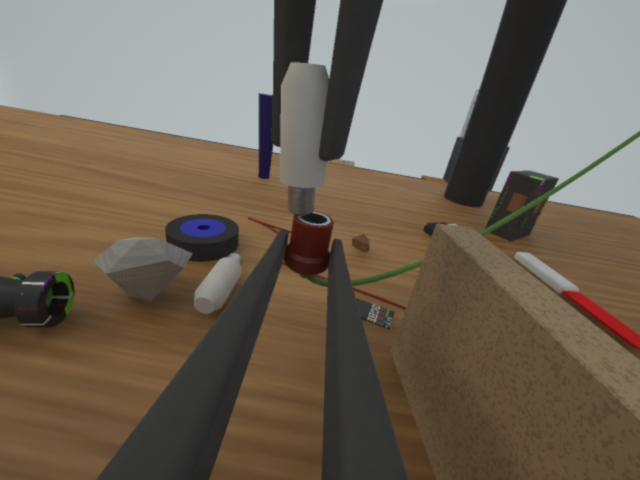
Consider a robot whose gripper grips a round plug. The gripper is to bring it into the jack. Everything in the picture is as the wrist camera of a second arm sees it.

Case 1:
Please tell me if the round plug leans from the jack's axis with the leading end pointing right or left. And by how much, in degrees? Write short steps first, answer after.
Leading end at (300, 212)
50 mm back along its center line: (307, 79)
If it were straight, that would be at (320, 81)
The difference has a component of 13.0 px left
At about 2.89 px/mm, that's 13.0 / 2.89 = 4.5 mm
Its tail end leans asin(4.5 / 50) = 5° that way, so its leading end points right
Answer: Right, 5°
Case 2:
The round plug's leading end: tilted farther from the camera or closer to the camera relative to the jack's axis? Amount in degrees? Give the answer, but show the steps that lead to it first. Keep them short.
If it were straight, the round plug would be seen about 69° from end-on
It's seen about 67° from end-on
Its tail end leans 69 - 67 = 2° closer to the camera, so its leading end points farther from the camera
Answer: Farther, 2°
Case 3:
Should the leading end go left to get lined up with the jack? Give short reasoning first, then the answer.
Leading end at (300, 212), jack at (313, 218)
Gap along the axis ≈ 1.7 mm
Pushed straight in, it lands at (300, 216)
Its miss has a component of 13.9 px left
Scale that way ≈ 2.33 px/mm
Offset = 13.9 / 2.33 = 6.0 mm
Answer: No
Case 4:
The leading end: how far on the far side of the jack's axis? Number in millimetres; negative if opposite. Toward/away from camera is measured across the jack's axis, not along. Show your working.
Leading end at (300, 212), jack at (313, 218)
Gap along the axis ≈ 1.7 mm
Pushed straight in, it lands at (300, 216)
Its miss has a component of 0.2 px closer to the camera
Scale that way ≈ 0.88 px/mm
Offset = 0.2 / 0.88 = 0.2 mm
Answer: -0.2
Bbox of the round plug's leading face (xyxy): [291, 208, 309, 216]
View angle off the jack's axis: 68°
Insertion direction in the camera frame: [-0.17, 0.88, 0.44]
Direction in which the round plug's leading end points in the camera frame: [-0.08, 0.88, 0.48]
